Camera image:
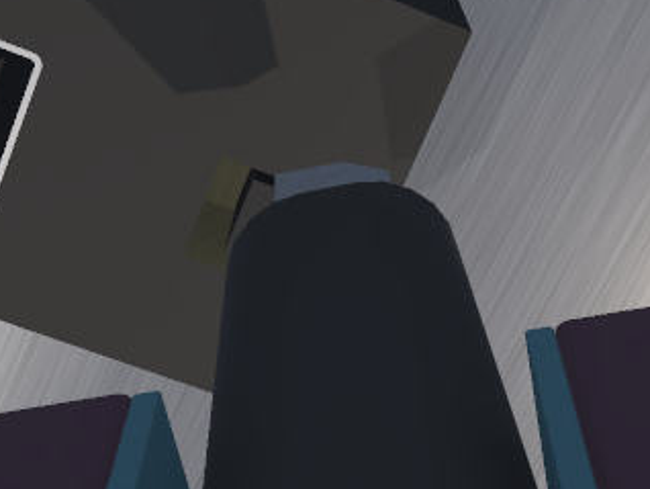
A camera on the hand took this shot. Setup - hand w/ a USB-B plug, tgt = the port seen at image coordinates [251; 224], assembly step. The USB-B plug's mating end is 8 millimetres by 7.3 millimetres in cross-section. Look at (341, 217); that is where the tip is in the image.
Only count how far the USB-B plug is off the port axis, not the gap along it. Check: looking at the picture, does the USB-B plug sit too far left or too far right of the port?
Too far right
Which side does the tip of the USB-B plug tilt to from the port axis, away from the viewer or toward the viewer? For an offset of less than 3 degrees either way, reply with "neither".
neither
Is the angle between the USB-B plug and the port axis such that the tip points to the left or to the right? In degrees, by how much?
left, 4 degrees
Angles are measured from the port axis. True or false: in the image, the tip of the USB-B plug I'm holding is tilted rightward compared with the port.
False
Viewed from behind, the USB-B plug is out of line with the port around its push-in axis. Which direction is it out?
Counterclockwise
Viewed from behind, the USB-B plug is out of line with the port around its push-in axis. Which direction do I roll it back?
Clockwise
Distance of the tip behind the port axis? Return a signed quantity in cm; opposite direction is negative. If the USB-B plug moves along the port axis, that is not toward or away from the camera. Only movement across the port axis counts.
-0.57
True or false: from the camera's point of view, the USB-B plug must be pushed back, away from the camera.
True
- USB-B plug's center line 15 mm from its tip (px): (353, 328)
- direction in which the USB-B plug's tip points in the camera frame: [-0.12, -0.29, 0.95]
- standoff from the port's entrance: 1.04 cm
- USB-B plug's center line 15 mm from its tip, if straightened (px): (337, 322)
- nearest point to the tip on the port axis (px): (237, 284)
